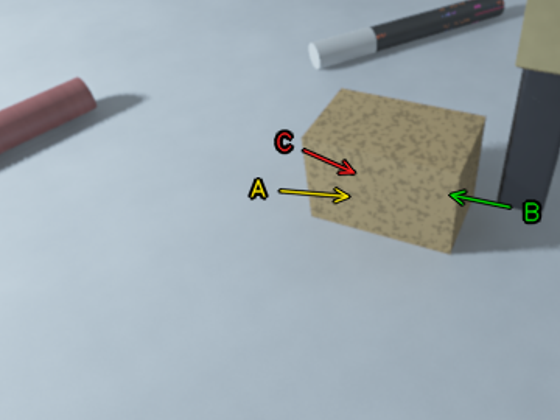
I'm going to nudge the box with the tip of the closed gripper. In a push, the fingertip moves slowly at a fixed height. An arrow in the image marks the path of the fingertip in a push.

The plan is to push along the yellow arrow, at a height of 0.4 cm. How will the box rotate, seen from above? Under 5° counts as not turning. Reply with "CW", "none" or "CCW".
none
